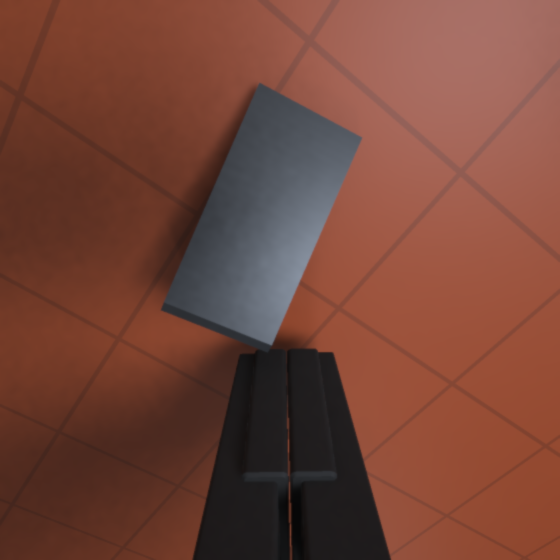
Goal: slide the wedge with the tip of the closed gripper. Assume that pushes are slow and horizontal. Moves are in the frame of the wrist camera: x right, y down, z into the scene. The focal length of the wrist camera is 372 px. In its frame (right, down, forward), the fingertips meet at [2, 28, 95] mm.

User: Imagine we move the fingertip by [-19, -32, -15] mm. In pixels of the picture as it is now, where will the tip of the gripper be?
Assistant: [199, 261]

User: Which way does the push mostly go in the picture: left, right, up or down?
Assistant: up

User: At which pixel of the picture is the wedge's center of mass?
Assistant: [253, 239]

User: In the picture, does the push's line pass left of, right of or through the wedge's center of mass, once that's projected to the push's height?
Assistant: Left of it

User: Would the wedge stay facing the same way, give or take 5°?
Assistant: No.
